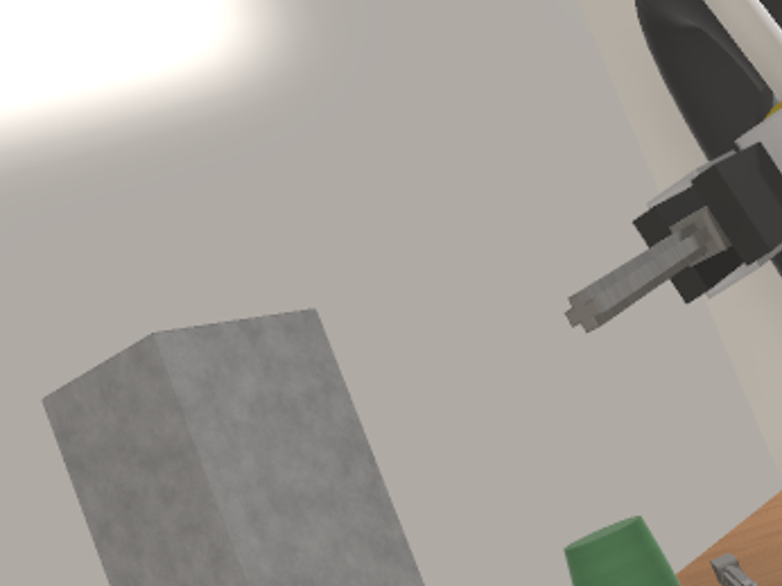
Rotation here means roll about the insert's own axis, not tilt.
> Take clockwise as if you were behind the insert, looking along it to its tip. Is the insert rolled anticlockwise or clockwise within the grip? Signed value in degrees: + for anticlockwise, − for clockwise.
7
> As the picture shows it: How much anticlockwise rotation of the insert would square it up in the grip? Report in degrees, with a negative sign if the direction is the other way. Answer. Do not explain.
7
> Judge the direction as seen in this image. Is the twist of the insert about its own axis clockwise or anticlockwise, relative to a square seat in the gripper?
Clockwise
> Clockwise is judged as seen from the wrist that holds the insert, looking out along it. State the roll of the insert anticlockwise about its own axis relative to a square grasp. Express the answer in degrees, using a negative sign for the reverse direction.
7
